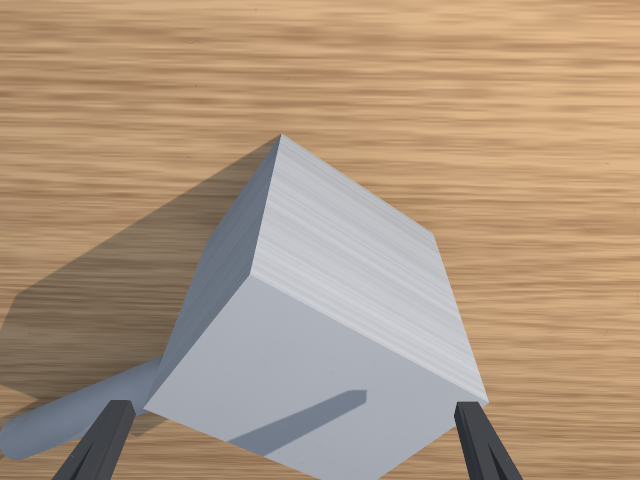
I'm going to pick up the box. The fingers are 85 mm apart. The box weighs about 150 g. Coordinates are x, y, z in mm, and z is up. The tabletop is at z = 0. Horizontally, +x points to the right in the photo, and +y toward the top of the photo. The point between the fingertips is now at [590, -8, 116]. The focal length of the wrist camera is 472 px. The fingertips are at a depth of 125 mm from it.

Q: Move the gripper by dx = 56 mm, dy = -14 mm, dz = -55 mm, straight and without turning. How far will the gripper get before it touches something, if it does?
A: About 27 mm
